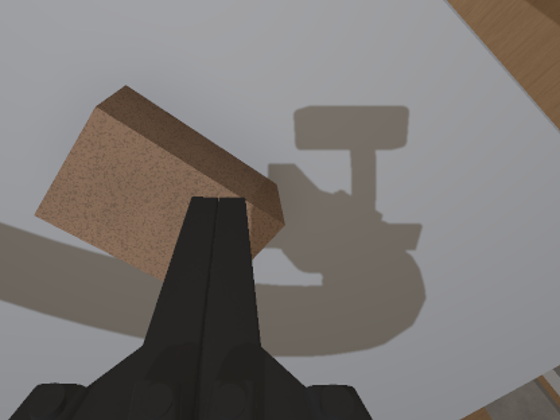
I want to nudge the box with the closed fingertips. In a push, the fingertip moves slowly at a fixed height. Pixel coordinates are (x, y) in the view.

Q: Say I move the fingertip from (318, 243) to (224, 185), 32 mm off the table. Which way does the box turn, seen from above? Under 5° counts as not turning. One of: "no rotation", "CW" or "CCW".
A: CCW
